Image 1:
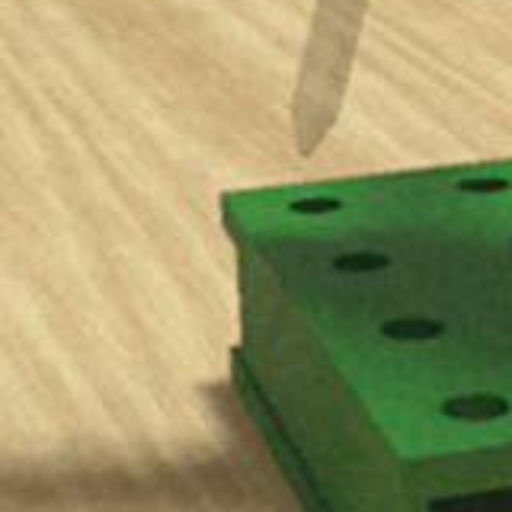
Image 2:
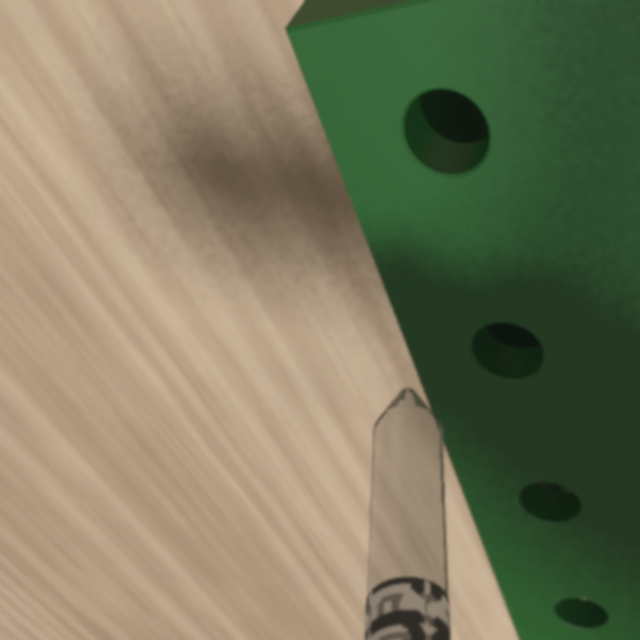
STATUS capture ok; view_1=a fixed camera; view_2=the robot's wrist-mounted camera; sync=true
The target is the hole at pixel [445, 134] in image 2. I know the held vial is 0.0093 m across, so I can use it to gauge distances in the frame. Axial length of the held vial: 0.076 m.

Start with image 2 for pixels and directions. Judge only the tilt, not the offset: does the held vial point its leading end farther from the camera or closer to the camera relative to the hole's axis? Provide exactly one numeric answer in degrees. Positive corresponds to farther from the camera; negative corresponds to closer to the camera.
13
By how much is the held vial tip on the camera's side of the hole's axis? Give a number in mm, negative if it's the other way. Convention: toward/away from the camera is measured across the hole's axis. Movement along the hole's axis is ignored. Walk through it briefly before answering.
Image 2: leading end at (407, 394), hole at (445, 134)
Image 1: leading end at (303, 154), hole at (315, 204)
Let g be the gap along the axis, d the offset away from image 2's camera, and s the offset to the right in image 2
s ≈ 8.9 mm
In image 2 it looks 31.3 mm out along the axis: 0.56 g + 0.83 d - 0.05 s = 31.3
In image 1 it looks 9.5 mm out along the axis: 0.95 g - 0.29 d - 0.13 s = 9.5
Solving: g = 19.0 mm, d = 25.4 mm
Final answer: -25.4
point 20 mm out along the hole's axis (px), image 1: (310, 109)
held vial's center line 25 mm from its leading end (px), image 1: (335, 26)
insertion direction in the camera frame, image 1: [0.04, 0.96, 0.29]
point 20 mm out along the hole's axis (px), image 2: (400, 230)
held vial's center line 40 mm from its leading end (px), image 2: (407, 618)
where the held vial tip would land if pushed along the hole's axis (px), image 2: (443, 305)
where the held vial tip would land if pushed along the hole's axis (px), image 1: (307, 250)
